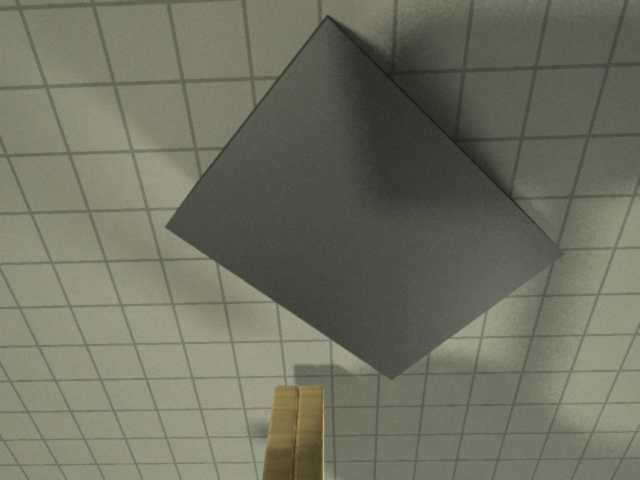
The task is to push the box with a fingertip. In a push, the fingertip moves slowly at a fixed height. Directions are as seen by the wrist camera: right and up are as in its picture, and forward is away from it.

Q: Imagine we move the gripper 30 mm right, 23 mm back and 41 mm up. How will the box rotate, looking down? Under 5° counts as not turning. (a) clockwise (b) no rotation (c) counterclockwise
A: c
